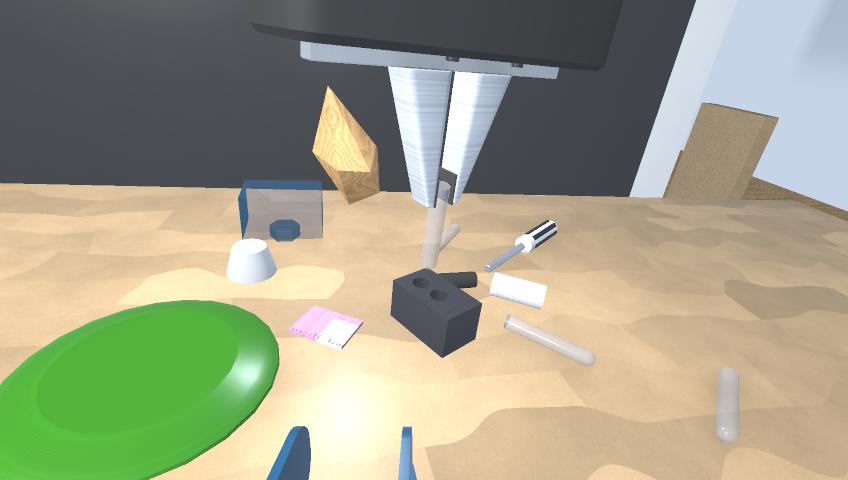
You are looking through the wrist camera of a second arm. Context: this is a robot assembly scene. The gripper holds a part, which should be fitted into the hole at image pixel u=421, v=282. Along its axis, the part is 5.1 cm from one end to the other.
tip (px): (428, 267)
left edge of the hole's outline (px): (412, 281)
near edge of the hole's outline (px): (420, 287)
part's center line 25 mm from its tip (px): (434, 230)
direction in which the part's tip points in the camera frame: [-0.11, 0.77, 0.62]
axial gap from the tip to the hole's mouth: 14.0 mm
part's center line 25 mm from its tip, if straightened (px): (433, 224)
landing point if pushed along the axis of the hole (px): (425, 289)
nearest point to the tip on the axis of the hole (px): (423, 261)
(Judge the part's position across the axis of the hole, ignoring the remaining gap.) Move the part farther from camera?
Yes
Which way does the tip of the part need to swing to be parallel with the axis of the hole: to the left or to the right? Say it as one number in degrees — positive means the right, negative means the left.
+1.4
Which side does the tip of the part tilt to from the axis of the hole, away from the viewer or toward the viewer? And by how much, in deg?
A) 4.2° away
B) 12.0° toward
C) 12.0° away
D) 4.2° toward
C
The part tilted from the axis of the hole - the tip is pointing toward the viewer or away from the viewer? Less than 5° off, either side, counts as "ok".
away
